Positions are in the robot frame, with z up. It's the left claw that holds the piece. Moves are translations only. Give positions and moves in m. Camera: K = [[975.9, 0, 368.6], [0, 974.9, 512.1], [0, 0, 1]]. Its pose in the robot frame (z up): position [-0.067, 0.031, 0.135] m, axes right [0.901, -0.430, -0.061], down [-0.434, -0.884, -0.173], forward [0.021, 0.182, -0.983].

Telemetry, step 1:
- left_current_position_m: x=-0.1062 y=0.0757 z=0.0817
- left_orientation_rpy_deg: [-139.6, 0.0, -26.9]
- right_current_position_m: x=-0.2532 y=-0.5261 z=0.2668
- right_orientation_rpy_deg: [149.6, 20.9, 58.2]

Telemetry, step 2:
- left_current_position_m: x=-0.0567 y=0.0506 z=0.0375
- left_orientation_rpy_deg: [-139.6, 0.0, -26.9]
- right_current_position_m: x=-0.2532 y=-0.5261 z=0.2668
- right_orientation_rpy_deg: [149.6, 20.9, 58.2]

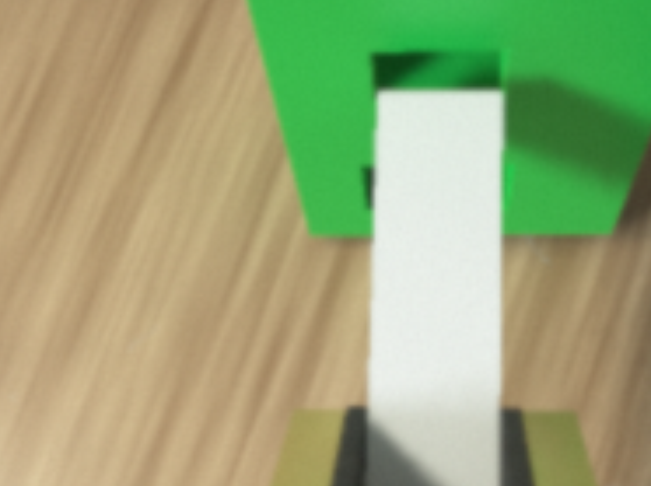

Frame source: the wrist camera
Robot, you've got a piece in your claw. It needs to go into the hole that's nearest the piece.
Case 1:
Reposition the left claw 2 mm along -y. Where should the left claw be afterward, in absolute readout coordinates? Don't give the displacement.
x=-0.0567 y=0.0486 z=0.0375
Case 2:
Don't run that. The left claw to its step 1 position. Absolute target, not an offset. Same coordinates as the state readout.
x=-0.1062 y=0.0757 z=0.0817
